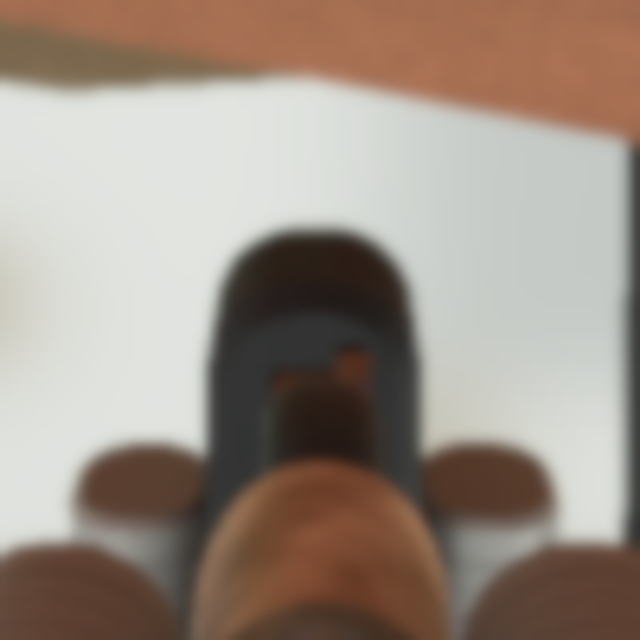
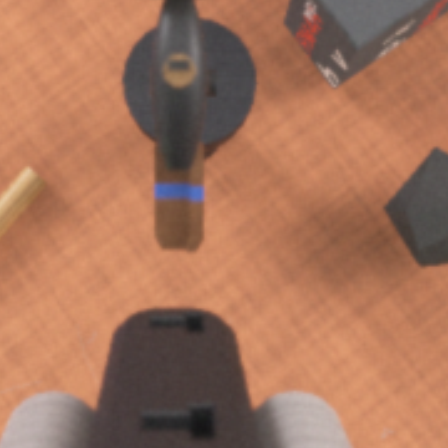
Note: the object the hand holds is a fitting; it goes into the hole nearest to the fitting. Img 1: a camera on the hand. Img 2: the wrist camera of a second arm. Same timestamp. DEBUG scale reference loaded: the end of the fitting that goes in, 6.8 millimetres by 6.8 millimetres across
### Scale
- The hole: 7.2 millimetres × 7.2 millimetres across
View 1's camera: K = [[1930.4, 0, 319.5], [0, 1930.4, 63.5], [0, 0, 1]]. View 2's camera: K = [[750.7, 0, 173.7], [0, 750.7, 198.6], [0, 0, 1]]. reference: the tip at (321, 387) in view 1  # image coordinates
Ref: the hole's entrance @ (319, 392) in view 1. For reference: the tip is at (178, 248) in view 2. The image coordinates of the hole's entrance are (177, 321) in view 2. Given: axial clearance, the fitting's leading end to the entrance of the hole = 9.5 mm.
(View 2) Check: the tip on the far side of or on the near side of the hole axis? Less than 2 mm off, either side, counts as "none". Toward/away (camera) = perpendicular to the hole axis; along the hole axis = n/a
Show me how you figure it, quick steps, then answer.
View 2: tip at (178, 248), hole at (177, 321)
View 1: tip at (321, 387), hole at (319, 392)
Let g be the gap along the axis, d the offset away from view 2's camera, and s the offset to the right in view 2
s ≈ 0.2 mm
In view 2 it looks 10.3 mm out along the axis: 0.94 g + 0.34 d = 10.3
In view 1 it looks -0.4 mm out along the axis: 0.36 g - 0.93 d = -0.4
Solving: g = 9.5 mm, d = 4.1 mm
So: Far side
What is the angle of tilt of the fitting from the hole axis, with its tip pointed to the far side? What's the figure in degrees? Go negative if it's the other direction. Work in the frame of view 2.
0
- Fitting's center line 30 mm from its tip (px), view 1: (321, 577)
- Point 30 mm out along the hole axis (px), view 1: (318, 568)
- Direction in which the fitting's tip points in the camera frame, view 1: [0.00, -0.20, 0.98]
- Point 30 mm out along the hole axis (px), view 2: (177, 104)
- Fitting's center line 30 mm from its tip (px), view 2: (178, 32)
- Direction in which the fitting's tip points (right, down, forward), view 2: [0.00, 0.98, 0.18]
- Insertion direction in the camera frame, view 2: [0.00, 0.98, 0.18]
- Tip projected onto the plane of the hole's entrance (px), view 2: (178, 312)
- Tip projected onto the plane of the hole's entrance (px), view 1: (321, 342)
